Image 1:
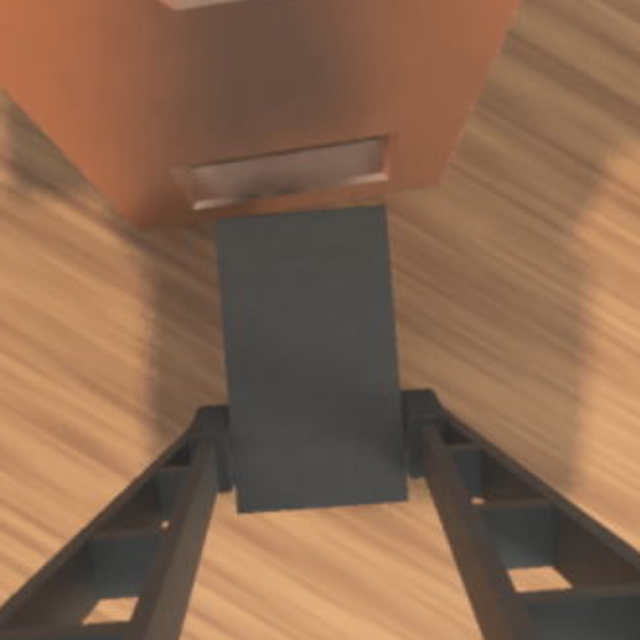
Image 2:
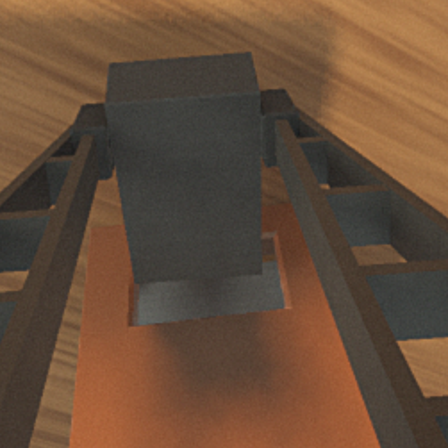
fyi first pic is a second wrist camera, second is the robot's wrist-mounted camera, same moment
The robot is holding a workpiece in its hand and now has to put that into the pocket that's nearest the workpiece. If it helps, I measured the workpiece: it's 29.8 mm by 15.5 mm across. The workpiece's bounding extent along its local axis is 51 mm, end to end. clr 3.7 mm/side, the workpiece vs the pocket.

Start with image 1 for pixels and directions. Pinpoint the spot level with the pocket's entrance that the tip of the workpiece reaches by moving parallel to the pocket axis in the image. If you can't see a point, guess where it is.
[293, 171]

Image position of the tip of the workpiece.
[301, 222]

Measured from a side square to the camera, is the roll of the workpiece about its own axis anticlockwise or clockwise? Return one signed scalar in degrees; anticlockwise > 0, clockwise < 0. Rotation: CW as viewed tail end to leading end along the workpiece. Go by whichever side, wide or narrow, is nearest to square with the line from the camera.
1

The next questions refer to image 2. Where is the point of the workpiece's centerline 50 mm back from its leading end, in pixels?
[181, 82]

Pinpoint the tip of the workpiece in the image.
[196, 255]

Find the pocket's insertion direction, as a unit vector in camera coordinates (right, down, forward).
[0.14, 0.79, 0.60]

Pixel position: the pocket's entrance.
[205, 276]

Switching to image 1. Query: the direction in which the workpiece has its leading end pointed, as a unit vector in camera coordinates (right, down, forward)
[-0.08, -1.00, -0.01]

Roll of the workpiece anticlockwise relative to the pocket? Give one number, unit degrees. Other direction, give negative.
0

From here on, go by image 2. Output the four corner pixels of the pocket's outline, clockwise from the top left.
[134, 251], [273, 234], [286, 305], [132, 323]

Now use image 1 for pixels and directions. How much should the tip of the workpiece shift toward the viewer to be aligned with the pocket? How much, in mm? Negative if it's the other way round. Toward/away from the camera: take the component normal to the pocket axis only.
-1

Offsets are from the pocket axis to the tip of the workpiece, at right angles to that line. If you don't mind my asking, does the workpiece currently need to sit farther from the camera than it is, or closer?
farther

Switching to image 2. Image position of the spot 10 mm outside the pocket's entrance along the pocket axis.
[200, 250]

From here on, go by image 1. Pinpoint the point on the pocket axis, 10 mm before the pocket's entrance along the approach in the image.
[295, 228]

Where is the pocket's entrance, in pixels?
[287, 174]

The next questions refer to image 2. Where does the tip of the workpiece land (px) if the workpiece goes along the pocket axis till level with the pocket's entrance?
[201, 280]

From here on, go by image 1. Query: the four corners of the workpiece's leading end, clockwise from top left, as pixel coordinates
[213, 218], [385, 203], [380, 225], [225, 238]

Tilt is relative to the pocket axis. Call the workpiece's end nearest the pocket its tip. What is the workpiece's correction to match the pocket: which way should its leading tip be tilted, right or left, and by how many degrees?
Left, 4 degrees

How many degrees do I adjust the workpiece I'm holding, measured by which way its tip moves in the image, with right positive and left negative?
-4°
